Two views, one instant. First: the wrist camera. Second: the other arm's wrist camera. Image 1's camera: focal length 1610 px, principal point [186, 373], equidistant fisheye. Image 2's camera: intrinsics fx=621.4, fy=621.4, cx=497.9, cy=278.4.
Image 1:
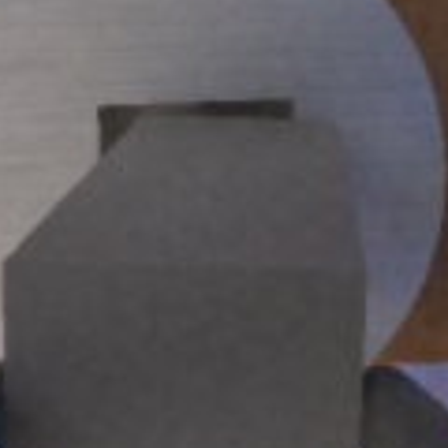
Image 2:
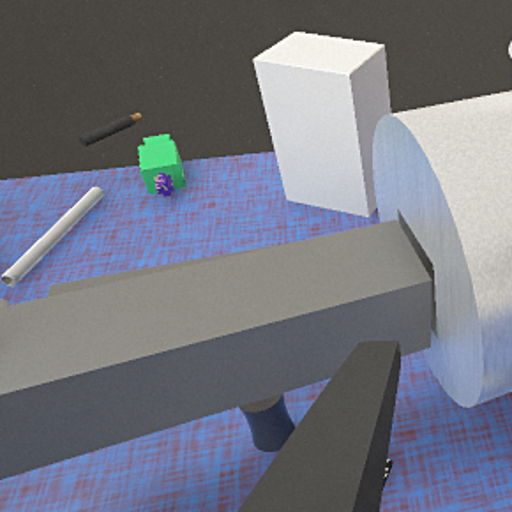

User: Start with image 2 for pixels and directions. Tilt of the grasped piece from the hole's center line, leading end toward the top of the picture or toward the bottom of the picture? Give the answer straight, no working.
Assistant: Down

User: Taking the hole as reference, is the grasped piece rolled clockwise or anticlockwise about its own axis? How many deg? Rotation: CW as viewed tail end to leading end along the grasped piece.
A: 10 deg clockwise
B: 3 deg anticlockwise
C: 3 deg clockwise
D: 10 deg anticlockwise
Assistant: C

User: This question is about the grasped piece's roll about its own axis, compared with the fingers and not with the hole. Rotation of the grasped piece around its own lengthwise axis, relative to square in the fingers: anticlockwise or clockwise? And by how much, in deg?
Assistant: 0 deg

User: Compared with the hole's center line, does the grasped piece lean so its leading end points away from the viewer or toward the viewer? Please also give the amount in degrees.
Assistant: Away, 1 deg

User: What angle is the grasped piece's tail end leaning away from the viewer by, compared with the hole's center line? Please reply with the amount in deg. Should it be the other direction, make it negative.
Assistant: -1

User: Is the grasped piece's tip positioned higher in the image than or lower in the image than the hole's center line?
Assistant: Lower

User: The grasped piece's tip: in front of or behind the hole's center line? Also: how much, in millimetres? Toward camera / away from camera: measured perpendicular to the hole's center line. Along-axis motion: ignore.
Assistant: Behind, 6.5 mm
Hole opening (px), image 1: [199, 199]
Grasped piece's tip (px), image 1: [237, 213]
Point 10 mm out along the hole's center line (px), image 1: [198, 208]
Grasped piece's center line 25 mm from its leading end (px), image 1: [231, 238]
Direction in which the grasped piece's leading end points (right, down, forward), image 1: [0.07, -0.26, 0.96]
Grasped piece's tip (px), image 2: [414, 283]
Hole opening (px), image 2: [417, 274]
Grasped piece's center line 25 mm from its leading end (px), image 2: [347, 301]
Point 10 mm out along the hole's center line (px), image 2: [391, 281]
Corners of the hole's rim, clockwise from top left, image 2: [397, 208], [433, 265], [437, 340], [404, 280]
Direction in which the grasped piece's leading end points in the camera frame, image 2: [0.90, -0.25, 0.37]
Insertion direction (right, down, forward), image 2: [0.90, -0.27, 0.35]
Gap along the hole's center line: 0.8 mm
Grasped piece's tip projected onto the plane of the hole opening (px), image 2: [416, 283]
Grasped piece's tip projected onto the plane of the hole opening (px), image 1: [237, 213]

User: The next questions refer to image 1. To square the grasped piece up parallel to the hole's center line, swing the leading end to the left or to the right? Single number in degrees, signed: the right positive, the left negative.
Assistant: -2

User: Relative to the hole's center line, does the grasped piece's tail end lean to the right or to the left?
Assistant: Left
